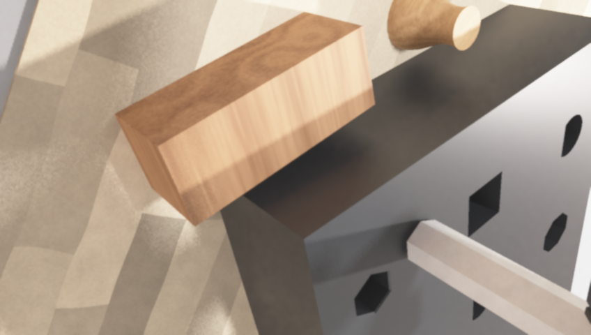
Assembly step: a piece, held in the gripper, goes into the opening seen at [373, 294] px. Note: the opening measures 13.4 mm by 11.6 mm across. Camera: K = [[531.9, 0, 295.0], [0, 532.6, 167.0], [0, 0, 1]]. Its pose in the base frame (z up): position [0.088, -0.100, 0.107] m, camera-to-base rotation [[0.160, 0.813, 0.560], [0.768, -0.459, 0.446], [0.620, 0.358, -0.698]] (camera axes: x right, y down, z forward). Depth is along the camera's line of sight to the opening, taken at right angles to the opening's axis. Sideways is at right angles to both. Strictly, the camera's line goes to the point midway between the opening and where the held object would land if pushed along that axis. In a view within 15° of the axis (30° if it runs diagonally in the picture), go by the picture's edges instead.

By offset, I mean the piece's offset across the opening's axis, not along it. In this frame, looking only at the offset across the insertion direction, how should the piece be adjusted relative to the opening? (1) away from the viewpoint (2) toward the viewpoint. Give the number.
2
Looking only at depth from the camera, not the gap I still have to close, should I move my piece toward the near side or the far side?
Toward the near side.
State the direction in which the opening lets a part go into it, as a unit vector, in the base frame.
[0.00, 0.00, -1.00]
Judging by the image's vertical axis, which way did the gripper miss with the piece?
Up
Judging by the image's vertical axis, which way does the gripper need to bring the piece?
Down
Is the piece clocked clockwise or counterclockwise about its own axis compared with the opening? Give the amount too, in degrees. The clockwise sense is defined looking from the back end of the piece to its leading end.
0°
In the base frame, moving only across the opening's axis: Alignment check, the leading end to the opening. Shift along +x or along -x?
+x
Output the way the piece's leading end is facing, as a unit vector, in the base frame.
[0.00, 0.00, -1.00]
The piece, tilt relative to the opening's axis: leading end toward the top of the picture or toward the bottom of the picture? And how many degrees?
0°
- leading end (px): (421, 239)
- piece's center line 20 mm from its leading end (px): (491, 279)
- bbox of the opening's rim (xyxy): [355, 272, 390, 316]
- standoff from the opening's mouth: 1.1 mm
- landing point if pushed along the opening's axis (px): (418, 237)
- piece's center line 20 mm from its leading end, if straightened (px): (491, 279)
